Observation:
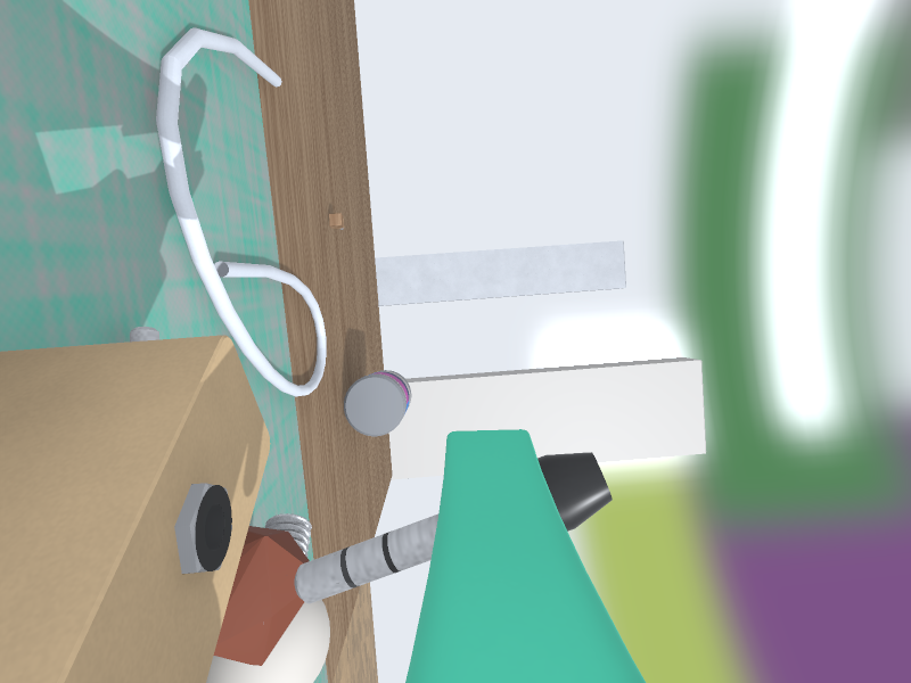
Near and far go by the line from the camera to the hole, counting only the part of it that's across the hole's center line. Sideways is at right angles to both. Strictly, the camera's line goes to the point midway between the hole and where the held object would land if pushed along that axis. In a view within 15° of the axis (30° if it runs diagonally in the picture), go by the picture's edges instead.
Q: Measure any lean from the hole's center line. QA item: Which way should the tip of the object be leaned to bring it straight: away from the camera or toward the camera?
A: The tip should be leaned 14° toward the camera.
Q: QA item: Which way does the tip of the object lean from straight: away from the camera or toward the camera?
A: The tip leans 14° away from the camera.
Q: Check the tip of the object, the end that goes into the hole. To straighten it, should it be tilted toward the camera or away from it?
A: Toward the camera
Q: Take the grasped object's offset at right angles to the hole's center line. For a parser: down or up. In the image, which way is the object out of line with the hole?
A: down
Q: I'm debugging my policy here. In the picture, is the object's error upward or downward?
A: Downward
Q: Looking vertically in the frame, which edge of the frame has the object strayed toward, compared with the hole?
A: The bottom edge
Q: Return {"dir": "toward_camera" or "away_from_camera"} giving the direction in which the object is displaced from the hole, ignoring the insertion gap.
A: {"dir": "away_from_camera"}
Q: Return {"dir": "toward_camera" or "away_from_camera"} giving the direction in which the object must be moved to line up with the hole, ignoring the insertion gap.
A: {"dir": "toward_camera"}
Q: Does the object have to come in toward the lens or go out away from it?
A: in
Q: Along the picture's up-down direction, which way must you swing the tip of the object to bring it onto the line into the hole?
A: Upward
